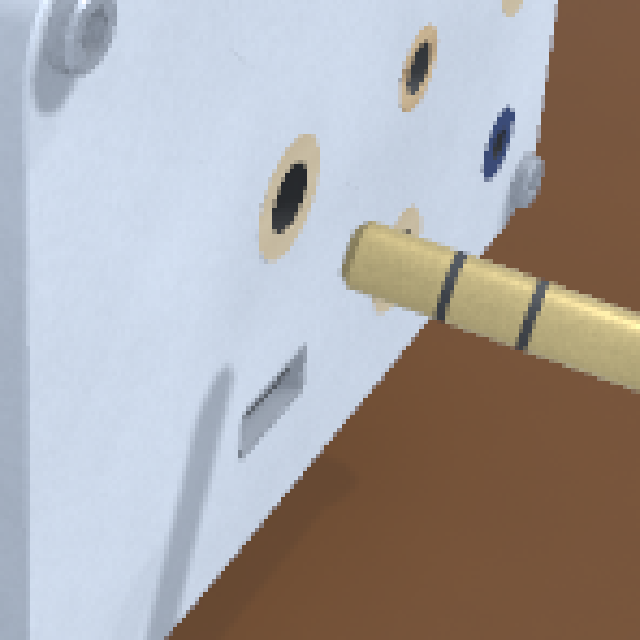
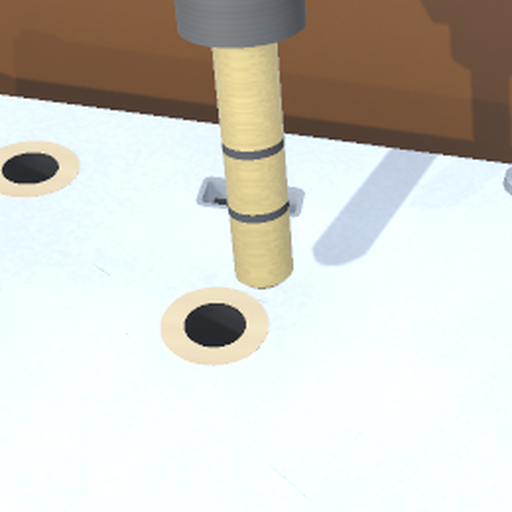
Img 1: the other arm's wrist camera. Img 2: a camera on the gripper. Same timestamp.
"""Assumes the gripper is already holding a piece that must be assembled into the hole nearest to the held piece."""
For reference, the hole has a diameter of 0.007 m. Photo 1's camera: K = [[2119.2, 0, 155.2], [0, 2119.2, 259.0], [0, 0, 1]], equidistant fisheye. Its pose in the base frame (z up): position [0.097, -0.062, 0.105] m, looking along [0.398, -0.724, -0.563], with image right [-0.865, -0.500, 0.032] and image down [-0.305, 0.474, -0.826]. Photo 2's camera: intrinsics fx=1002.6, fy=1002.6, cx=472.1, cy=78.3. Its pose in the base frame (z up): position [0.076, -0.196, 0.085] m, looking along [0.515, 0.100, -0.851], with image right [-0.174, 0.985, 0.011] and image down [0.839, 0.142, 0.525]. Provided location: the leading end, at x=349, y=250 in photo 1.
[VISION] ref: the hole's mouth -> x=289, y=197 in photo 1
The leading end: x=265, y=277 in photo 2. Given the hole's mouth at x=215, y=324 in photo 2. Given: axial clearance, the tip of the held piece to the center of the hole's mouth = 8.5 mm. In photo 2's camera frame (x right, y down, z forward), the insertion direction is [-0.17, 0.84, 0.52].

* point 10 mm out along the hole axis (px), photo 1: x=389, y=230
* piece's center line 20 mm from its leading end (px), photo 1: x=565, y=326
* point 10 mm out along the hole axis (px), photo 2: x=219, y=259
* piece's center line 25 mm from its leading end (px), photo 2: x=246, y=70
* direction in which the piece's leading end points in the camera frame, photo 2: [-0.01, 0.91, 0.41]
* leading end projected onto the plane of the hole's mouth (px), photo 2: x=260, y=331
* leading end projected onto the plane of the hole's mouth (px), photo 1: x=263, y=221
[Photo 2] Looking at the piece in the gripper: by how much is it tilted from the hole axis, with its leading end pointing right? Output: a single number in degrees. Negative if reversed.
+8
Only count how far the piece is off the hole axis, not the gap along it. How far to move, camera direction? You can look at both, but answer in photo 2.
0.9 mm away from the camera.
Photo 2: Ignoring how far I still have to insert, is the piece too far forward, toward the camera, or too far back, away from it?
It's too far forward.
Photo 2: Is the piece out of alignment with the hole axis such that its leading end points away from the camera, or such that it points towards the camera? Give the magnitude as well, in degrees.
towards, 9°
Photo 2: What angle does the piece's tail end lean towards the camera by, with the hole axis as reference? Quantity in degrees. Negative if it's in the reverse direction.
-9
